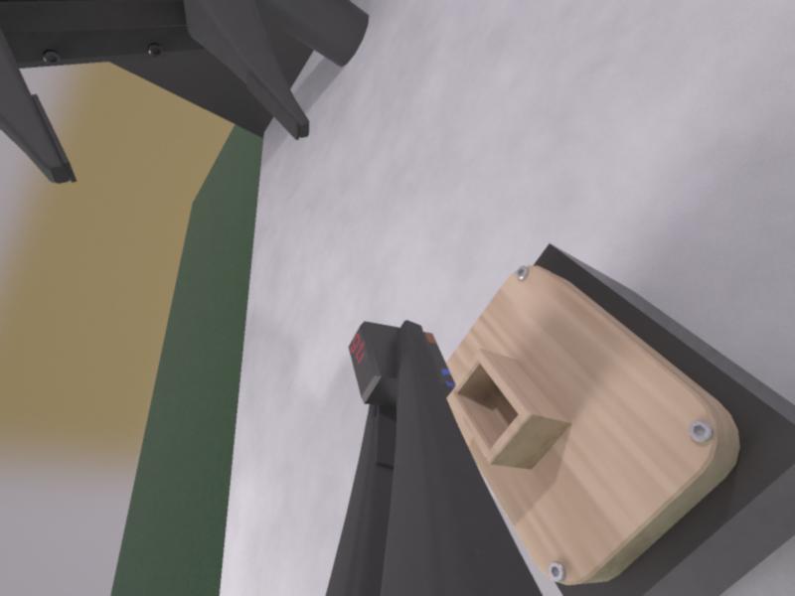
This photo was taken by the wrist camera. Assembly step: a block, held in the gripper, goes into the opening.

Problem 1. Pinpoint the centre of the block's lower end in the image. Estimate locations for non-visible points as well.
[438, 370]
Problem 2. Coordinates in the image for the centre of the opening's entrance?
[483, 402]
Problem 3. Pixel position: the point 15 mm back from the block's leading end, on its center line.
[386, 363]
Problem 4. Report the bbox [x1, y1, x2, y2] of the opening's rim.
[455, 362, 516, 446]
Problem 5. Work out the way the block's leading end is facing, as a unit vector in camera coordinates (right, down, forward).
[0.86, 0.18, 0.47]
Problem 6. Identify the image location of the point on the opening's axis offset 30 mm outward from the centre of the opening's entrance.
[399, 383]
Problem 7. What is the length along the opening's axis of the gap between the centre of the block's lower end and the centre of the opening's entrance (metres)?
0.020
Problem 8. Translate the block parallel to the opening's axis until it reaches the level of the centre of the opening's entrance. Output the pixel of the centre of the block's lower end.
[489, 384]
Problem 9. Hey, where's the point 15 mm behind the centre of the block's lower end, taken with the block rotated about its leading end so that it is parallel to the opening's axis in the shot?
[391, 358]
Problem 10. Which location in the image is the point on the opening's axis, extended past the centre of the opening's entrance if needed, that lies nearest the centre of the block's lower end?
[431, 390]
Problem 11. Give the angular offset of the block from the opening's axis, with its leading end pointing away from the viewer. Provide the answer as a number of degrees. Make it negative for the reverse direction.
-6
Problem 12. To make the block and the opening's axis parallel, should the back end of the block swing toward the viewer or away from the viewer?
Toward
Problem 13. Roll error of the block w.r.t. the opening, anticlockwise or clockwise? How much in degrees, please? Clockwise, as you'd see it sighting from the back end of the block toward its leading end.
8° clockwise
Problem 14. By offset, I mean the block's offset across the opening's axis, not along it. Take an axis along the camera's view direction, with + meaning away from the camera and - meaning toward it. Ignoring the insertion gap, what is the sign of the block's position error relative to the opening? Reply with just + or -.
-
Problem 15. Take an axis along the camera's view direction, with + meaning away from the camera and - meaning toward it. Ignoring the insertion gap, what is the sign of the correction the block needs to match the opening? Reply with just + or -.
+
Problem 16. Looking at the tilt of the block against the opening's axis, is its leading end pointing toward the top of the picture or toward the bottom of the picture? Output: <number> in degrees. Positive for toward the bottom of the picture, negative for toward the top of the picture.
-6
